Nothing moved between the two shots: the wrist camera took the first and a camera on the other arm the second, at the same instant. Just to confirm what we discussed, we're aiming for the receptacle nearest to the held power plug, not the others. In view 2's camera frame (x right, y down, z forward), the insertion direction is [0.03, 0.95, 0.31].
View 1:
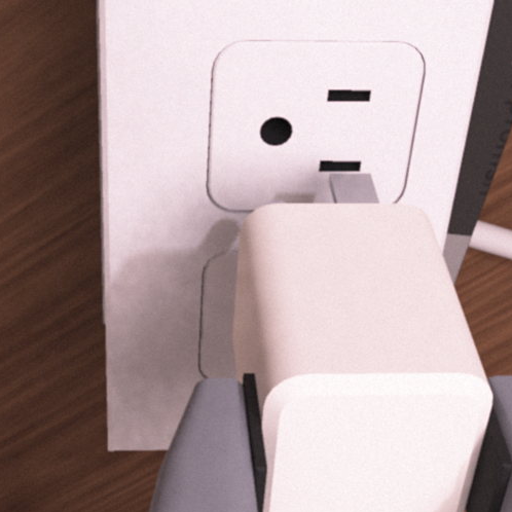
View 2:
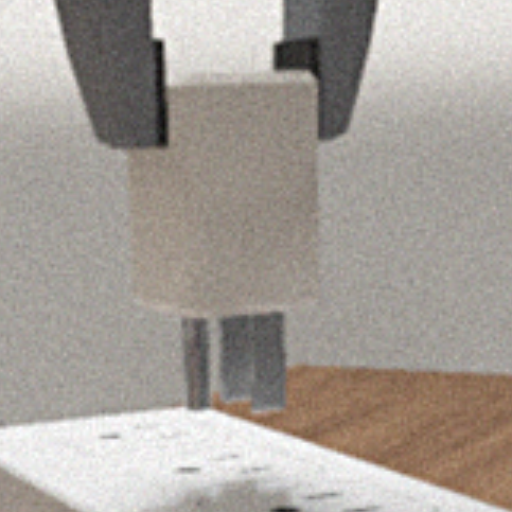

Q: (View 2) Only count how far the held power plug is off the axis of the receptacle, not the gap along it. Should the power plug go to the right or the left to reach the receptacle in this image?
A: The left
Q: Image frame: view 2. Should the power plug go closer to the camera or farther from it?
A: Farther
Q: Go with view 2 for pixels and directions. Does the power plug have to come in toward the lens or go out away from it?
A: out
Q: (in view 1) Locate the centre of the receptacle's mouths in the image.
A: (312, 131)
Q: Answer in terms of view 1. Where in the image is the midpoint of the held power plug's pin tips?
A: (312, 211)
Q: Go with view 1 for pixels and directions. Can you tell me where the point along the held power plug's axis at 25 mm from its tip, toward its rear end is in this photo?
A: (334, 309)
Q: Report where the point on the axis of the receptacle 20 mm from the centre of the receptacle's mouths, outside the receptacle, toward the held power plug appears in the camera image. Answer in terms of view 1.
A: (329, 199)
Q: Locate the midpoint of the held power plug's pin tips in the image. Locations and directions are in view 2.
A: (227, 408)
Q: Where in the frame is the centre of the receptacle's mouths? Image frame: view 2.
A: (216, 466)
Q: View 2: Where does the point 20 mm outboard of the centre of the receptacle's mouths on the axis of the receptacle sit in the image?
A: (213, 359)
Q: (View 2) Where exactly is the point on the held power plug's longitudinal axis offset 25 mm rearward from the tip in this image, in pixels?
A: (223, 266)
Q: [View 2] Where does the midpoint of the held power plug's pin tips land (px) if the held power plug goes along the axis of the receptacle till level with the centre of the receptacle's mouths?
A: (229, 473)
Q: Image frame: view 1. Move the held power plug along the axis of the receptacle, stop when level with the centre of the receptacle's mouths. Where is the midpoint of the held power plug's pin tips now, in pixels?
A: (302, 170)
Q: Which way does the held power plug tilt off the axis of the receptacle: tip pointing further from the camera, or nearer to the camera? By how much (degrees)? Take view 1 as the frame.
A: 0 degrees
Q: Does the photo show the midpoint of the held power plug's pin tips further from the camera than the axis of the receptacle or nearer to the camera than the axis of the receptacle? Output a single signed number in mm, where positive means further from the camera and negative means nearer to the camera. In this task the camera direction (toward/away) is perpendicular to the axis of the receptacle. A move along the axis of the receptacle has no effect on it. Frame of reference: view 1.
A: 6.6
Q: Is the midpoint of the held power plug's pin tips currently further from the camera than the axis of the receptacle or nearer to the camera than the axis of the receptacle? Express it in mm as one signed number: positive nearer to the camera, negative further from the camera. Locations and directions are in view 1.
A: -6.6
